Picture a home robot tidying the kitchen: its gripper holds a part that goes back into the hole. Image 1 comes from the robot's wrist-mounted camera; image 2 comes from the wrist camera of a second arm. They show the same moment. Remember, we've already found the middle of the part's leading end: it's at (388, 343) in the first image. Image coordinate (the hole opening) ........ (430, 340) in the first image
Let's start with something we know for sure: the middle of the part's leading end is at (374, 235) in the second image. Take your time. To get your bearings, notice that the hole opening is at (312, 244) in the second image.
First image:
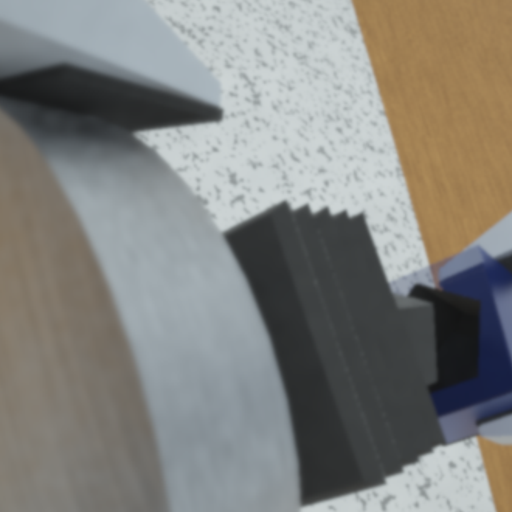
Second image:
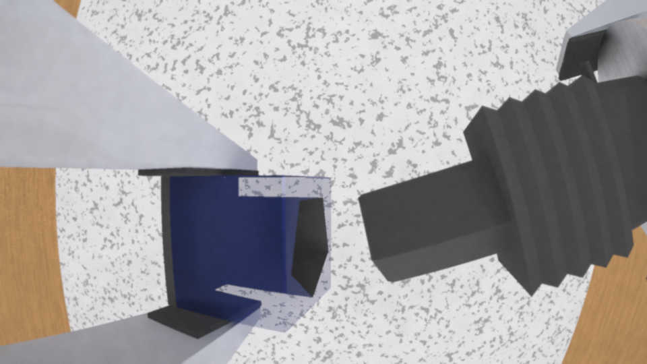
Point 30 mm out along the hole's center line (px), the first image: (342, 298)
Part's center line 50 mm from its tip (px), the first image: (196, 387)
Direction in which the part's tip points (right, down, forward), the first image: [0.42, 0.00, 0.91]
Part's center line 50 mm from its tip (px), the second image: (604, 160)
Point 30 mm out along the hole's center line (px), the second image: (470, 250)
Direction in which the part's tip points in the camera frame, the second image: [-0.91, 0.29, 0.28]
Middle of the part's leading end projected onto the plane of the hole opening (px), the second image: (317, 232)
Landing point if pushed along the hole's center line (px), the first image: (419, 356)
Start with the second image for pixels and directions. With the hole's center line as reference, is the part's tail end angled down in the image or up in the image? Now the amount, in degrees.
Up, 17 degrees
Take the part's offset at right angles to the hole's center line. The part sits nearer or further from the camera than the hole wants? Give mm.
Further, 2.3 mm.
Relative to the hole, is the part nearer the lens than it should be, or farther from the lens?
Farther
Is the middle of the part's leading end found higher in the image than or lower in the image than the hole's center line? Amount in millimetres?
Higher, 2.5 mm
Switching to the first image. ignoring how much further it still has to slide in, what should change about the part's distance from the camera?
make it closer
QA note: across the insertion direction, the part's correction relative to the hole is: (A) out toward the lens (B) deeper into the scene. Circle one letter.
A
